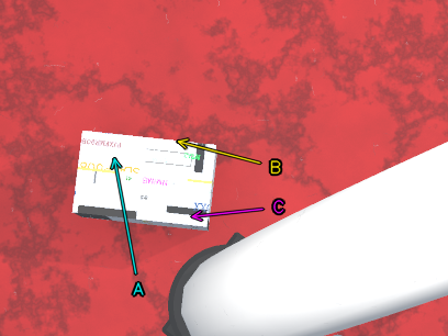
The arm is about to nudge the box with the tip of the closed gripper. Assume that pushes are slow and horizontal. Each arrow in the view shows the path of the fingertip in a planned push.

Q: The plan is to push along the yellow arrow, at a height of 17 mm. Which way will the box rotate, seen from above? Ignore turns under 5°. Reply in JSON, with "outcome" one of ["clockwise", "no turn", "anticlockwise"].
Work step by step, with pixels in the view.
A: The push goes from [260, 163] to [178, 141].
In the view, it goes mostly left.
The center of mass is at [147, 181].
The push's line passes above the center of mass.
Pushing left, above the center of mass, turns it counterclockwise.
Answer: {"outcome": "anticlockwise"}
